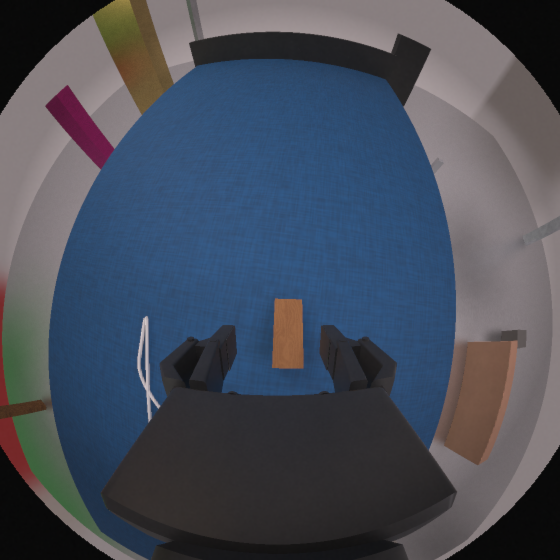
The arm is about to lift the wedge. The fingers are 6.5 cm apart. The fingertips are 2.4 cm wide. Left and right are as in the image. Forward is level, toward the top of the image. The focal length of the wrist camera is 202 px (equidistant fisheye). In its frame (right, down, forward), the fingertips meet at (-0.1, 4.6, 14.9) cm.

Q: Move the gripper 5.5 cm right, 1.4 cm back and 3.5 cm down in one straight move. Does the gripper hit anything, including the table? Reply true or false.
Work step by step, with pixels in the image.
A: Path of the gripper's tip: (278, 340) to (335, 350)
Height above the table: 8.4 cm to 4.8 cm
Nothing is in the way.
Answer: false

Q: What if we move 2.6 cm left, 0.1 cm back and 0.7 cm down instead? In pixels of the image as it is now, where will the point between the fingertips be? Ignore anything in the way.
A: (246, 340)

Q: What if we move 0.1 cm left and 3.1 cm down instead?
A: (277, 337)

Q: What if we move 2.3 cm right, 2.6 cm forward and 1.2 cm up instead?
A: (309, 304)

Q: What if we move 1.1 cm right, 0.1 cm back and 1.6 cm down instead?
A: (291, 339)
